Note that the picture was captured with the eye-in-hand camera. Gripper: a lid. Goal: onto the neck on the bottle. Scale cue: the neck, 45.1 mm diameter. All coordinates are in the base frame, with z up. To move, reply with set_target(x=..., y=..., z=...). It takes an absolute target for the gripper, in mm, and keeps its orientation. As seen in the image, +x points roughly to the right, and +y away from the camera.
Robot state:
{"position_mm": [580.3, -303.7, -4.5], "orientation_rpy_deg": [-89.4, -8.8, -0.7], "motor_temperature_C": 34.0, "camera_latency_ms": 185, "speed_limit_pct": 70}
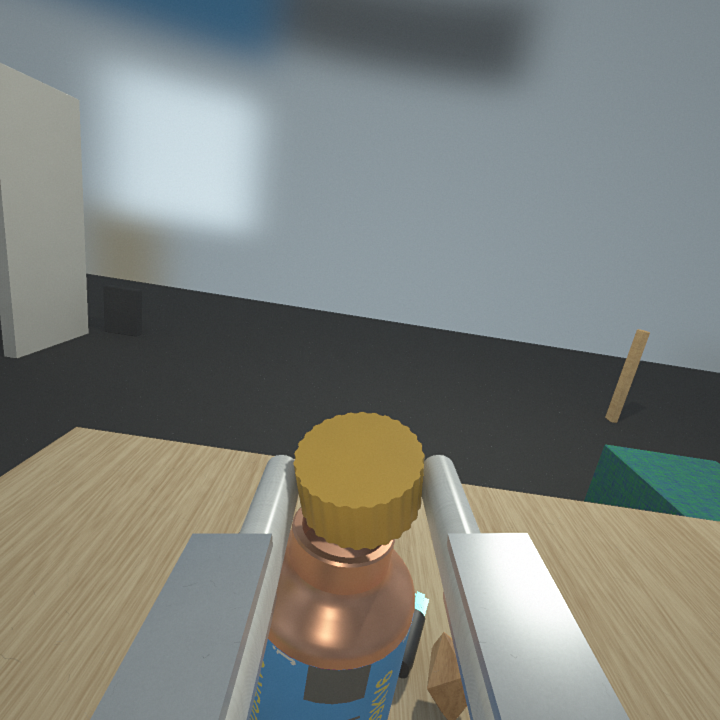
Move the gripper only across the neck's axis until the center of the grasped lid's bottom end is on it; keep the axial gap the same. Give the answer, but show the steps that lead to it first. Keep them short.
Now at [580.3, -303.7, -4.5]
Move by [-4.3, 2.1, 0.0]
x: 580.3 - 4.3 = 576.0
y: -303.7 + 2.1 = -301.6
z: -4.5 + 0.0 = -4.5
So: set_target(x=576.0, y=-301.6, z=-4.5)
